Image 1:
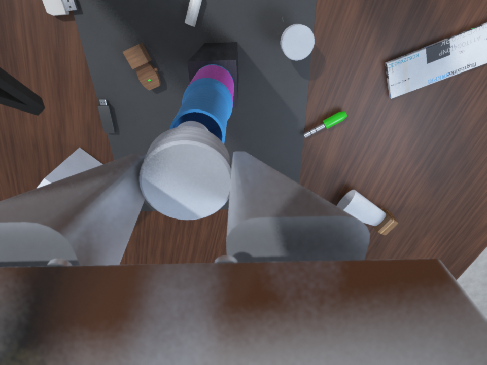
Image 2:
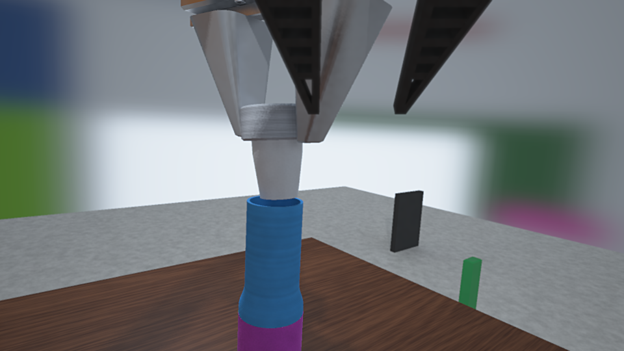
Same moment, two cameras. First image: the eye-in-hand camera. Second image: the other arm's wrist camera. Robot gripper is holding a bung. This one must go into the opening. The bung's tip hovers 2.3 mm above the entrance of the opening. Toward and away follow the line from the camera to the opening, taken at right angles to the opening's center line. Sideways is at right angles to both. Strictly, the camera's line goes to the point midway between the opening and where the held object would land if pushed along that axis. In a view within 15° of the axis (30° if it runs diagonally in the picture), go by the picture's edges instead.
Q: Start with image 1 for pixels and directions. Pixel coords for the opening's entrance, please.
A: (197, 136)
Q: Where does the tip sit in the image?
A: (192, 139)
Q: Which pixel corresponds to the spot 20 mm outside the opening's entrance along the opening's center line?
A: (191, 154)
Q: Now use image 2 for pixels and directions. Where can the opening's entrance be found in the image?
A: (275, 200)
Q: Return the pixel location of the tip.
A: (279, 196)
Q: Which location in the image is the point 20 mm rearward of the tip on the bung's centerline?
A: (277, 154)
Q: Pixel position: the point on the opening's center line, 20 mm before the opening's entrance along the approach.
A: (276, 159)
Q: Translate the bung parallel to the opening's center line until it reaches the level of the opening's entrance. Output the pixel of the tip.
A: (278, 201)
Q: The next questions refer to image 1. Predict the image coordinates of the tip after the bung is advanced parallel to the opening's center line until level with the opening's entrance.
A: (192, 137)
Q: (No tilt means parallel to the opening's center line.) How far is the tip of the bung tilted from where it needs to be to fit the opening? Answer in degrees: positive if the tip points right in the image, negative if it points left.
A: -5°
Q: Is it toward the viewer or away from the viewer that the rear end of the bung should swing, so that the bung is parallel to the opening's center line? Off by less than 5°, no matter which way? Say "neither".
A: neither
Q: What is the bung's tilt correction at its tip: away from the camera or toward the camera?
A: The tip needs 2° toward the camera.
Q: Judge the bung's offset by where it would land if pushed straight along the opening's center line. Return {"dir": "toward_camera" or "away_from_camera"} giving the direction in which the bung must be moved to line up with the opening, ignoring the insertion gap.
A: {"dir": "toward_camera"}
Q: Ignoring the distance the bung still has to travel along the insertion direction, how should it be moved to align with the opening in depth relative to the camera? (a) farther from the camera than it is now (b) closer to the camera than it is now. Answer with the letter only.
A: b
